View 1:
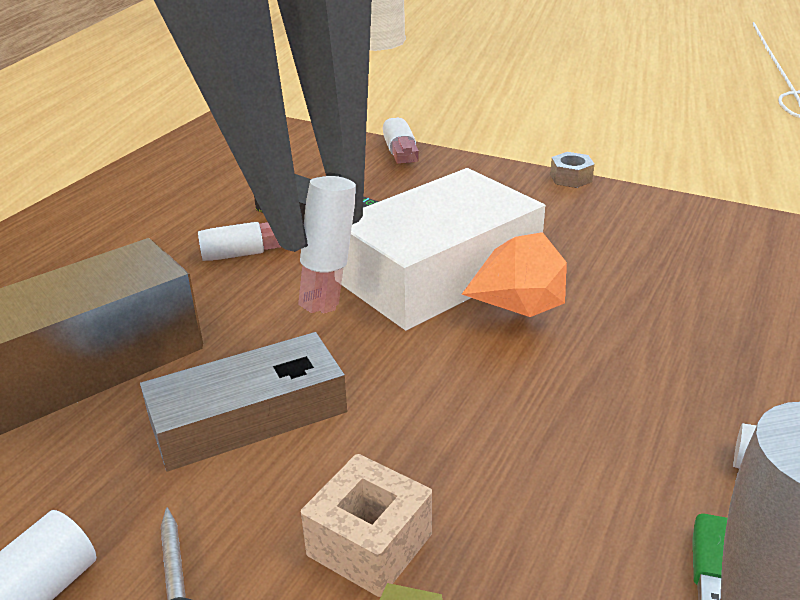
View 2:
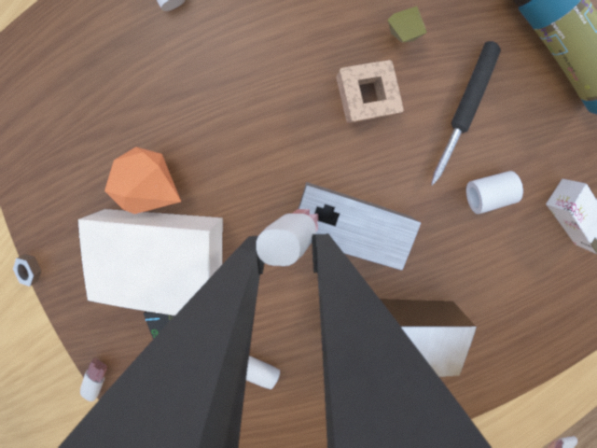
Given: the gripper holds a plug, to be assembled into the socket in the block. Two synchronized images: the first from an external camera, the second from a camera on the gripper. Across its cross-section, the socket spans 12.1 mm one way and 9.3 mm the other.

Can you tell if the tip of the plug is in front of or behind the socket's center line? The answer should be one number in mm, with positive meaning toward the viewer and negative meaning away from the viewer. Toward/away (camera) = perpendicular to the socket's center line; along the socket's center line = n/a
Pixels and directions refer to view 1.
-4.3
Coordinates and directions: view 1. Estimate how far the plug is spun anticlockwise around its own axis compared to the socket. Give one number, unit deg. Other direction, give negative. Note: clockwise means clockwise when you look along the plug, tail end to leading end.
20
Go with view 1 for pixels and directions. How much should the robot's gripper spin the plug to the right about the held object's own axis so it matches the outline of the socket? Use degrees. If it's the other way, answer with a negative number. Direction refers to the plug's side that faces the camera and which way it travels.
-20
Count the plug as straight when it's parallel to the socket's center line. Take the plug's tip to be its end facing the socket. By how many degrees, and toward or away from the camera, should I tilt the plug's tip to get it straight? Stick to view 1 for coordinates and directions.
6 degrees, away from the camera.
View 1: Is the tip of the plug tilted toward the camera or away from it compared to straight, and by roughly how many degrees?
Toward the camera, 6°
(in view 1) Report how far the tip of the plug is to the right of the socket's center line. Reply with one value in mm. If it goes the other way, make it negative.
10.3
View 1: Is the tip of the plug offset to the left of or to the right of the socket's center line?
Right
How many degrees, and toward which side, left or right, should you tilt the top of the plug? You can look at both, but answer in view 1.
11 degrees, left
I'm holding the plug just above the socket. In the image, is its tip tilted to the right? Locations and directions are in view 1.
No
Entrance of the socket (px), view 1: (293, 367)
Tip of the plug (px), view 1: (318, 305)
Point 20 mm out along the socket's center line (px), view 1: (287, 317)
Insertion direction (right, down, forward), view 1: [0.02, 0.83, 0.56]
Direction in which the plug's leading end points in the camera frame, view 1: [-0.15, 0.88, 0.45]
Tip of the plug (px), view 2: (304, 221)
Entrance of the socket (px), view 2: (326, 216)
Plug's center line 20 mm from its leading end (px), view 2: (293, 232)
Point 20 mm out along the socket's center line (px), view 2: (329, 226)
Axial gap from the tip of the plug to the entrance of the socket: 20.7 mm
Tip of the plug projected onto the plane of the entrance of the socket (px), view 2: (303, 212)
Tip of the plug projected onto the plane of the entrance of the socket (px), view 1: (323, 355)
